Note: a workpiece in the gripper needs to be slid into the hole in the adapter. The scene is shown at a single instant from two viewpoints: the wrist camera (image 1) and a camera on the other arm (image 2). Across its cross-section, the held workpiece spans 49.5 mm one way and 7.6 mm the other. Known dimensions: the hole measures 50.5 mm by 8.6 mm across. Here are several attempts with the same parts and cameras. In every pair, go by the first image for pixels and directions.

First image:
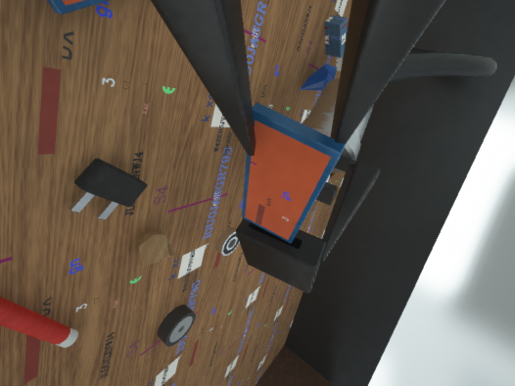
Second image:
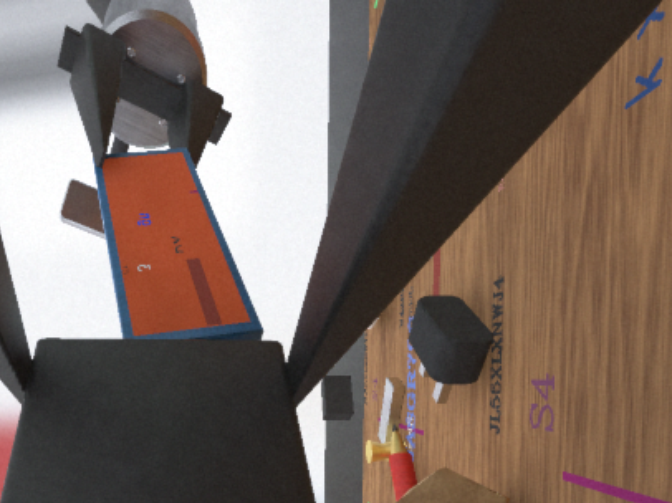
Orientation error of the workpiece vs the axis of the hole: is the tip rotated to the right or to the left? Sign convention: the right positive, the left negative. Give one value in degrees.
-9
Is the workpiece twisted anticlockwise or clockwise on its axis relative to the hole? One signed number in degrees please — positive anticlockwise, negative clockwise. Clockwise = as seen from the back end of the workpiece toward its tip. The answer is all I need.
0
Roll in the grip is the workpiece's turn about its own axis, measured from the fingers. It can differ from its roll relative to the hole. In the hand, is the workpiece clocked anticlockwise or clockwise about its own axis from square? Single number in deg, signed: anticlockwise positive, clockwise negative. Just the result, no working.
-24
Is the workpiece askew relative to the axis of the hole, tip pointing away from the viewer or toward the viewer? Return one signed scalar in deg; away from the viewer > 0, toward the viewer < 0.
5
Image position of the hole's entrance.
(275, 233)
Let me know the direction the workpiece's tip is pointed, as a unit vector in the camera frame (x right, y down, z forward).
[-0.21, 0.60, 0.77]

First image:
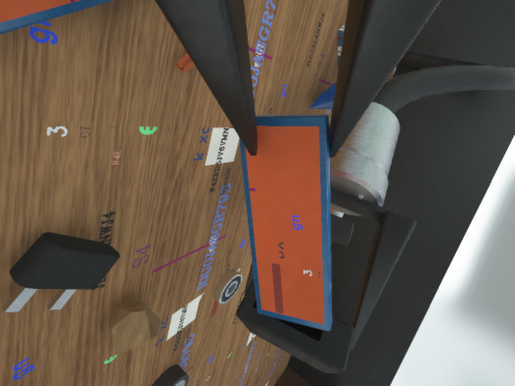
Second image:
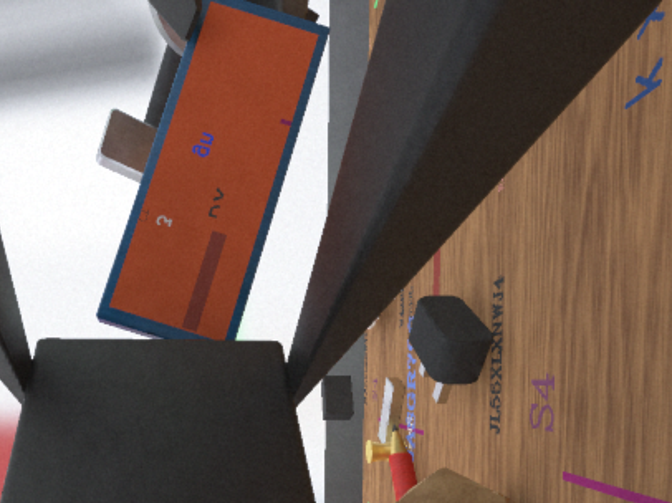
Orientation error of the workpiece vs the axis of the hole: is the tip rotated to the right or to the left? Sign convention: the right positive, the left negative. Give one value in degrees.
4
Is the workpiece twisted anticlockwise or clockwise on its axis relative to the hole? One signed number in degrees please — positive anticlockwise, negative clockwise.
5
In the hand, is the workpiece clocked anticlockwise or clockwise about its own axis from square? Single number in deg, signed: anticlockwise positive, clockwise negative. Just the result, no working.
-19
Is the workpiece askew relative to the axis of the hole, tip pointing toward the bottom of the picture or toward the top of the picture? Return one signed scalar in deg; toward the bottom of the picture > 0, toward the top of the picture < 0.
34
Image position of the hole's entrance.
(287, 316)
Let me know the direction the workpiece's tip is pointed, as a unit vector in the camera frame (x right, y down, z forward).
[0.04, 0.97, 0.25]

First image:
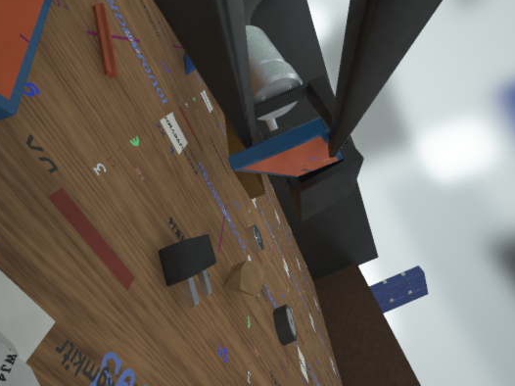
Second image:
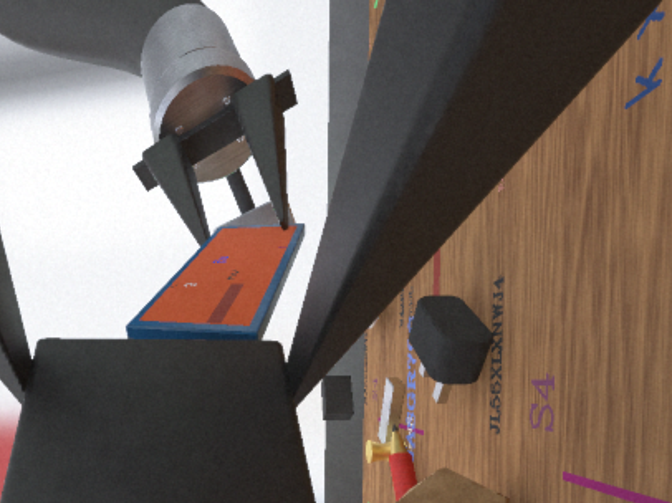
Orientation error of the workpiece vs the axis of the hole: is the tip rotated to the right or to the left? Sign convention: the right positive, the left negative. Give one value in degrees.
8
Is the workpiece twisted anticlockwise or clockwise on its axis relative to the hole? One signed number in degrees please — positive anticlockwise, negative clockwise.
-12
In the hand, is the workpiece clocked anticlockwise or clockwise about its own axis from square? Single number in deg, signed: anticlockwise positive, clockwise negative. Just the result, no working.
22
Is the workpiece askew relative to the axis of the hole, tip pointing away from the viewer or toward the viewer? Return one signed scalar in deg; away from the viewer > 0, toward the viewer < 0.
25
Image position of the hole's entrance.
(321, 168)
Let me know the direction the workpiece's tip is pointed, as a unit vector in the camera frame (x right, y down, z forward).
[0.21, 0.13, 0.97]

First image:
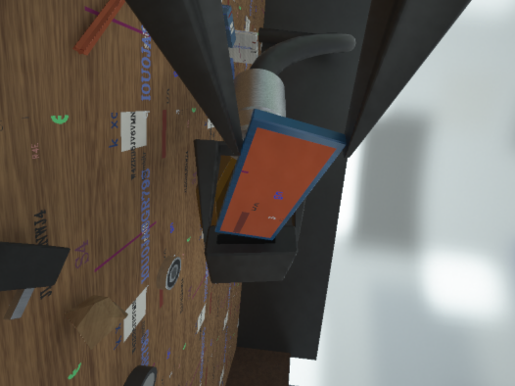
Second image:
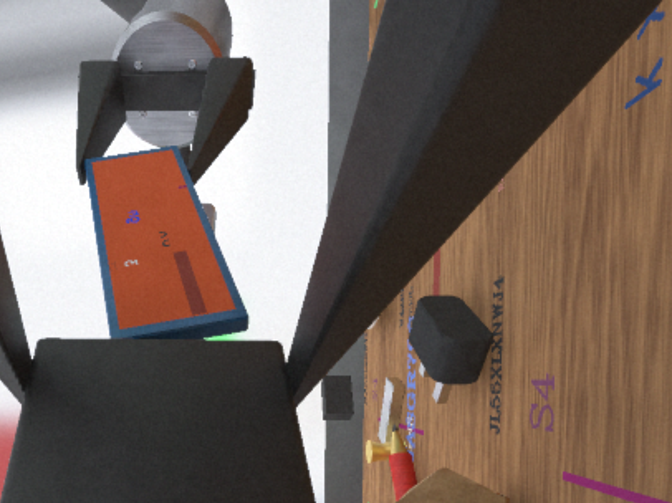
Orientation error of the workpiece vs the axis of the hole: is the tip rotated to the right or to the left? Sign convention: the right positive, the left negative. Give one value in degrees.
-10
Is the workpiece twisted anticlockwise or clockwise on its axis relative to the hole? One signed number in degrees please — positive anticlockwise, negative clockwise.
-5
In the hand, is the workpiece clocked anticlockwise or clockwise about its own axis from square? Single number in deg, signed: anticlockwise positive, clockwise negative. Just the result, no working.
0
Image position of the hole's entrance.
(246, 239)
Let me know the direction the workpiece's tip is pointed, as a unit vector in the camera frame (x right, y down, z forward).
[-0.36, 0.62, 0.70]

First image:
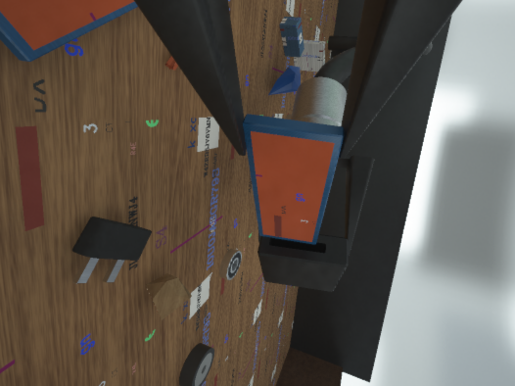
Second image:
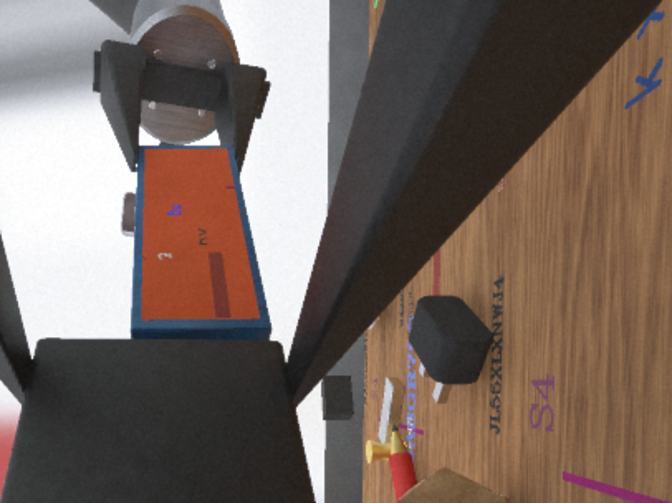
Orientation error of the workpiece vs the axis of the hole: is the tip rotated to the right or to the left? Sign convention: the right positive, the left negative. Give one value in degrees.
-1
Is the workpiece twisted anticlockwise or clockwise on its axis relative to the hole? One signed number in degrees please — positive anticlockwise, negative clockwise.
-1
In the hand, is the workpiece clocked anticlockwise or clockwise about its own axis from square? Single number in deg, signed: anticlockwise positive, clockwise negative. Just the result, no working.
-8
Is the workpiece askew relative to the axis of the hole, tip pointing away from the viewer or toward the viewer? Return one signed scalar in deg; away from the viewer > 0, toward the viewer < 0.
-1
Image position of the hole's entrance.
(297, 244)
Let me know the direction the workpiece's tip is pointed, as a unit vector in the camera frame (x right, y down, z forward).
[-0.06, 0.66, 0.75]

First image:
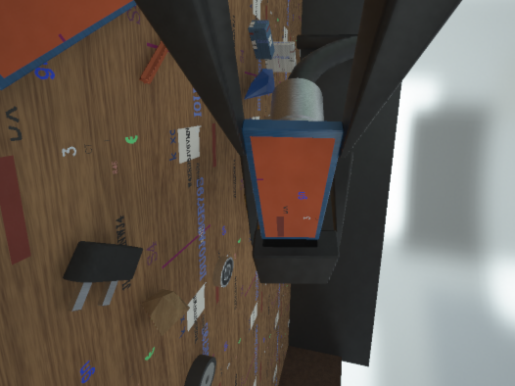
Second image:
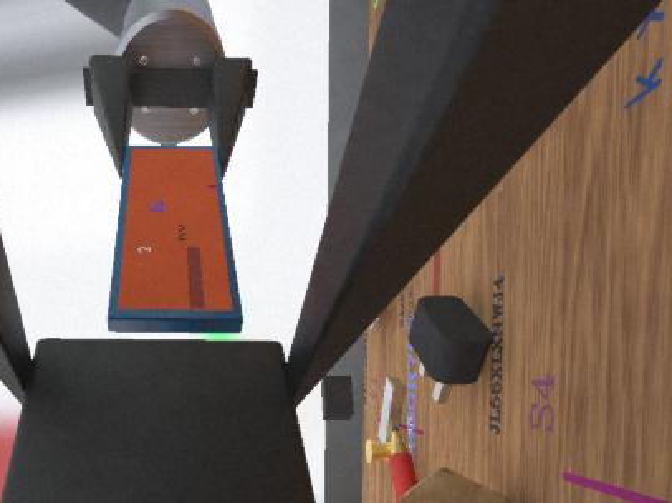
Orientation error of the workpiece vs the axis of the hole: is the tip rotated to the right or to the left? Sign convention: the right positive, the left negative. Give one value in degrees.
0
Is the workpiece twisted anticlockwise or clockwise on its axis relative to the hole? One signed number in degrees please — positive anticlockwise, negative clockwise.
0
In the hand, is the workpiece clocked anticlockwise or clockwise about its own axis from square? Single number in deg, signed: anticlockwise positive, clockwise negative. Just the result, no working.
0
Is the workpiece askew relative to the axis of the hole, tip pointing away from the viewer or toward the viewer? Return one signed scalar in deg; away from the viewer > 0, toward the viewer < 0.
0
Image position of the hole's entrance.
(290, 242)
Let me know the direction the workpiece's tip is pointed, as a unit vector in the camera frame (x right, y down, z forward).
[-0.04, 0.66, 0.75]
